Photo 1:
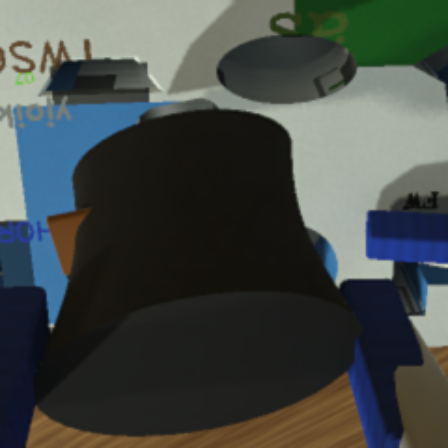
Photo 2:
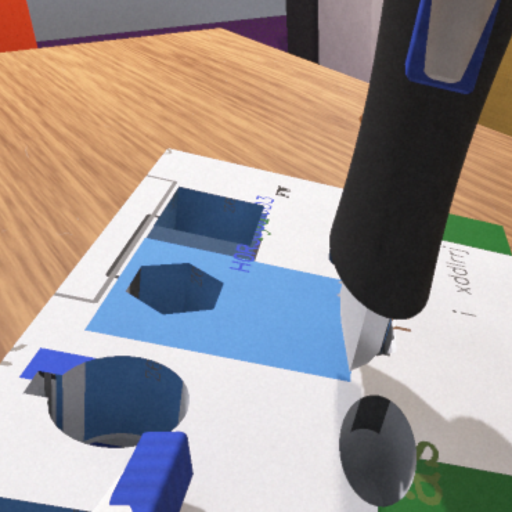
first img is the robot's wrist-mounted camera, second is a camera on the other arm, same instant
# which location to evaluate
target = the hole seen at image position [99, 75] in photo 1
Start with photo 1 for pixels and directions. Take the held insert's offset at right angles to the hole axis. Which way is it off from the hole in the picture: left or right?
Right
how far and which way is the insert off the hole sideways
15.4 mm right
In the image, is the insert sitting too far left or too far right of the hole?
Right
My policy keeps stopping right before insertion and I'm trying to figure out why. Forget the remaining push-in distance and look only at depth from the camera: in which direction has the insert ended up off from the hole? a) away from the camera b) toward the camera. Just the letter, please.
a
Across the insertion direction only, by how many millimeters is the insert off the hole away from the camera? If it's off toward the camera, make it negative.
+2.9 mm
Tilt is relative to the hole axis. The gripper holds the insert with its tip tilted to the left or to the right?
The tip is tilted to the left.
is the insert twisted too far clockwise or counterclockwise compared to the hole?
counterclockwise
